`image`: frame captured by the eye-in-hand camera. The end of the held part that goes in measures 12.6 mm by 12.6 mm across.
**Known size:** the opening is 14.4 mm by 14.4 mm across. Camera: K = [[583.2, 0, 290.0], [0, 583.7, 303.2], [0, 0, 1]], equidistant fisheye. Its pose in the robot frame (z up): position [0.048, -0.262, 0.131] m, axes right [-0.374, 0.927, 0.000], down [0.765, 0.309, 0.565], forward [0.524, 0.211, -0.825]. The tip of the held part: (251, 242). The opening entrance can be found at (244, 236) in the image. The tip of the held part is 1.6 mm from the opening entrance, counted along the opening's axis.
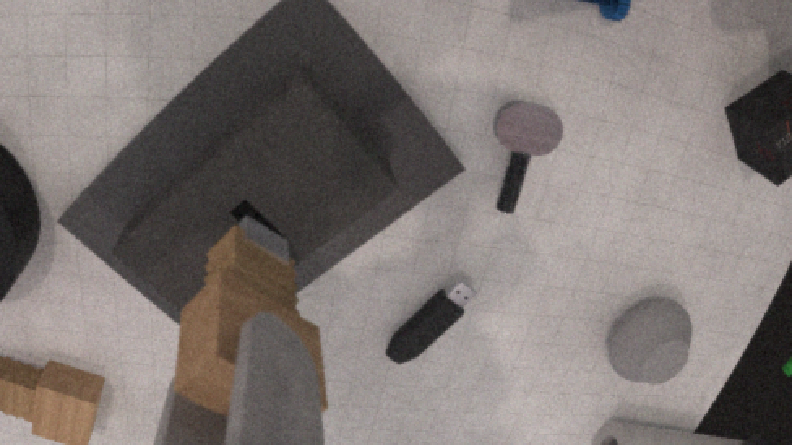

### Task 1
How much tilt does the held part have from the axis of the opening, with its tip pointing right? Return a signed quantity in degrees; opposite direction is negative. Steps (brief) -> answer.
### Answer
Tip at (251, 242)
20 mm back along its center line: (251, 301)
If it were straight, that would be at (245, 287)
The difference has a component of 7.4 px right
At about 4.6 px/mm, that's 7.4 / 4.6 = 1.6 mm
Its back end leans asin(1.6 / 20) = 5° that way, so its tip points left
Answer: -5
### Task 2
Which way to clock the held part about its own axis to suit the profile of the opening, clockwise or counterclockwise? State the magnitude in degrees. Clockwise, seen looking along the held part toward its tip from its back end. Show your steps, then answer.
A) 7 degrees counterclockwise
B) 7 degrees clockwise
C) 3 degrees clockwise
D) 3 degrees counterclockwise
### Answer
Across its tip, its midline runs from (231, 230) to (270, 254)
Matched to the opening, that would run from (233, 229) to (267, 256)
So it's rolled about 7° counterclockwise
Answer: B
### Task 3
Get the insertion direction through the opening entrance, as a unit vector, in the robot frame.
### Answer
[0.00, 0.00, -1.00]
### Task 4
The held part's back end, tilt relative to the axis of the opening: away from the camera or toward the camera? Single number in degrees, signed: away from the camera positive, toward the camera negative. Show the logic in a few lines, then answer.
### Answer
If it were straight, the held part would be seen about 29° from end-on
It's seen about 40° from end-on
Its back end leans 40 - 29 = 11° away from the camera, so its tip points toward the camera
Answer: 11
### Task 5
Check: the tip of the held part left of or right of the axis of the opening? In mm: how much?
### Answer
right, 1.8 mm
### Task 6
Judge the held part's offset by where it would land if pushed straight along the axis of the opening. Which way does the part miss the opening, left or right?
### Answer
right
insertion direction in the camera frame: [0.00, -0.56, 0.83]
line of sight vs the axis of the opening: 28 degrees
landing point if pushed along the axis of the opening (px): (251, 239)
